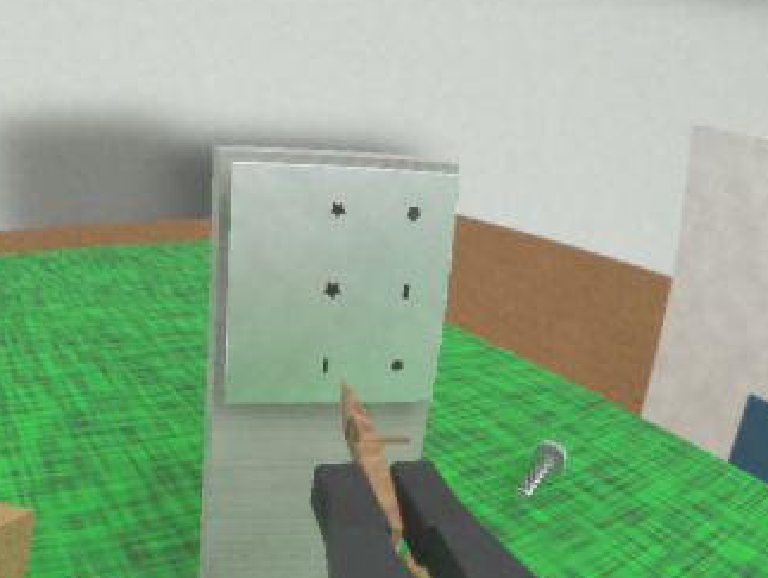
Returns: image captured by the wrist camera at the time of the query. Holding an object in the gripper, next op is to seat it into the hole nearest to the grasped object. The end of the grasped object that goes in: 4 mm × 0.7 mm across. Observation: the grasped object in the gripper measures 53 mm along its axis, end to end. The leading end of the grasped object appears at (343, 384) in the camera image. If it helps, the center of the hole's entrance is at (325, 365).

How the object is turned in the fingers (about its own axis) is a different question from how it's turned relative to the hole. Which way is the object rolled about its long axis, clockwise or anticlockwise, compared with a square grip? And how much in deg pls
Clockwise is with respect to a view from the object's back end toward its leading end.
Can't tell exactly from this view: somewhere between 30.0° clockwise and 9.0° anticlockwise. I'd look again from closer, or from another side.
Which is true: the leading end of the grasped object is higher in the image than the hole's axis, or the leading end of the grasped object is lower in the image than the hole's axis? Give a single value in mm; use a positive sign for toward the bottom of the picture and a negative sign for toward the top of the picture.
-1
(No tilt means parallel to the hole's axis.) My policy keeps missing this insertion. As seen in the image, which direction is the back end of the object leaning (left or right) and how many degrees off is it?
Left, 3.9 degrees
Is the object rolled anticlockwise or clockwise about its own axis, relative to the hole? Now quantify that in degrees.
Can't tell exactly from this view: somewhere between 13.0° clockwise and 26.0° anticlockwise. A closer look or another angle would help.
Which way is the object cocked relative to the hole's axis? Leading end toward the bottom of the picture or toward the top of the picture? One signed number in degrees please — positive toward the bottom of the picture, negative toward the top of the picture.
-6.5
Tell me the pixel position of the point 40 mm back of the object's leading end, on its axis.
(377, 490)
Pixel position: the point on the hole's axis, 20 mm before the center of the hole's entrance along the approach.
(345, 397)
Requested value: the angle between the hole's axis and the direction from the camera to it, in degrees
25.5°
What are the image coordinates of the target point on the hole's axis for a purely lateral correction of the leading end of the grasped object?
(339, 388)
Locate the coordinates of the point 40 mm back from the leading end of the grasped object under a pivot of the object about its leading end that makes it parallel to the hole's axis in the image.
(394, 470)
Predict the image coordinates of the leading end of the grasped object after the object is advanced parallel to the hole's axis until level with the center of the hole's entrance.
(328, 362)
